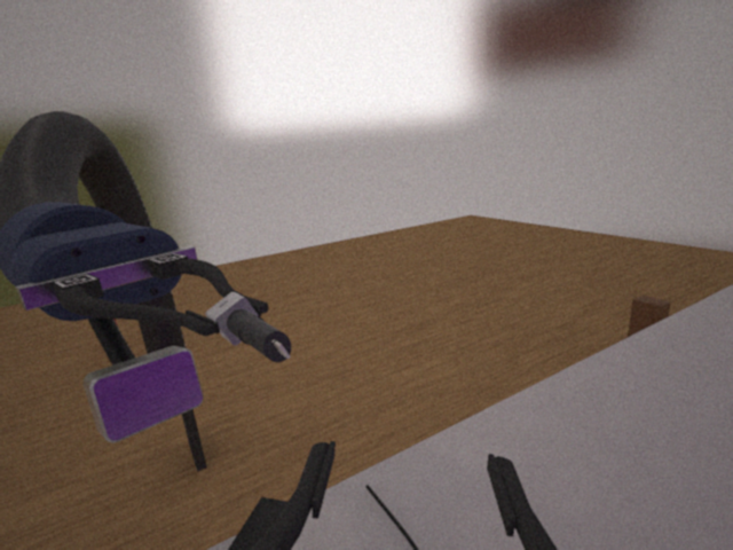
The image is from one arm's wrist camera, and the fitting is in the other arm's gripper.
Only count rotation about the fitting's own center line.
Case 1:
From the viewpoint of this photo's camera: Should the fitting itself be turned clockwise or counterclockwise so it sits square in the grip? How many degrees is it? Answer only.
24 deg clockwise

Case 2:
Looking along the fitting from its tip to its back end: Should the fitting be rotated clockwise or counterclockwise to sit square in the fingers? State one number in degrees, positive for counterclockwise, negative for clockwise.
-24

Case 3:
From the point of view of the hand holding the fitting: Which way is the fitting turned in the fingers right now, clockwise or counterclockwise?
Clockwise

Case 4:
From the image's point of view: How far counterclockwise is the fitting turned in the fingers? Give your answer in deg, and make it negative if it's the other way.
+24
